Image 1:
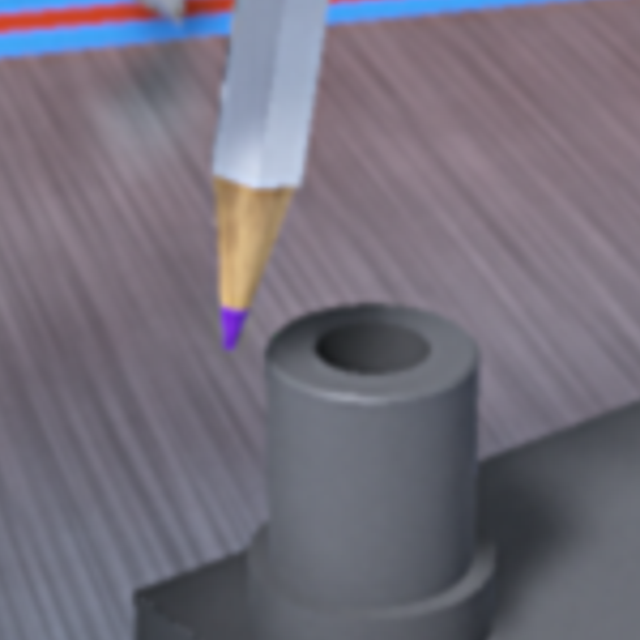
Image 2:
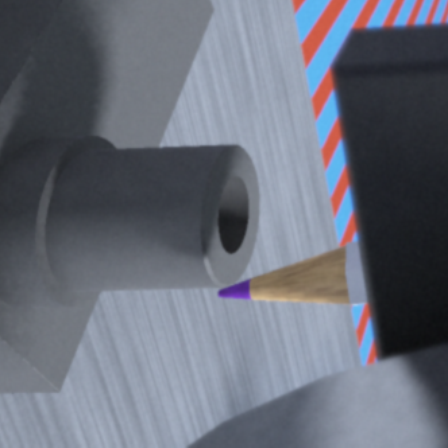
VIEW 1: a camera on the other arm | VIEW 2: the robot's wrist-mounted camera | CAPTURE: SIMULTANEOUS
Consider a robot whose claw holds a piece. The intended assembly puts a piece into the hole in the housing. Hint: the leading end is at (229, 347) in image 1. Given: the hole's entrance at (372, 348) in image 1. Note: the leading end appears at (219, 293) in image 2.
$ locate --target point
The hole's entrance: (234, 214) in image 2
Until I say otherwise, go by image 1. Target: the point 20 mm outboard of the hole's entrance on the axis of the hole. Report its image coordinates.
(373, 145)

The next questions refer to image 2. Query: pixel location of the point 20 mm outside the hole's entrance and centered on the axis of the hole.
(371, 210)

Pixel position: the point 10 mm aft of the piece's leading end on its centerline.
(297, 282)

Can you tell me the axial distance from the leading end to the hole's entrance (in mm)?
2.8

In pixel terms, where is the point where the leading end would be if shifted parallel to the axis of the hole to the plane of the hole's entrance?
(197, 294)

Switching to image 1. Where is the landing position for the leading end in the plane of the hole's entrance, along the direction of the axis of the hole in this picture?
(230, 375)

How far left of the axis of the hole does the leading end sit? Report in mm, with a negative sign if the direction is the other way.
12.9

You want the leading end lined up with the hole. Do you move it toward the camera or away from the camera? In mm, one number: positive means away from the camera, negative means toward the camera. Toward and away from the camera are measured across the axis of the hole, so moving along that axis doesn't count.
5.3

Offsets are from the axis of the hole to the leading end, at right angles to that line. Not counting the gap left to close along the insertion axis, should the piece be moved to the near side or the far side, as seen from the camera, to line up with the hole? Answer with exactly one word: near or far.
far

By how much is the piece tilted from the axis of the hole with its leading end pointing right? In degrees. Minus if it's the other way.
-9

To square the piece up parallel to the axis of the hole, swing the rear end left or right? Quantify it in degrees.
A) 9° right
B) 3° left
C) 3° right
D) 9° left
D

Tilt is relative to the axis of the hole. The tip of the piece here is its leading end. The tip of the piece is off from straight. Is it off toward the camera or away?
toward

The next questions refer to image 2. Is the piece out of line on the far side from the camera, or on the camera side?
On the camera side, 9.6 mm.
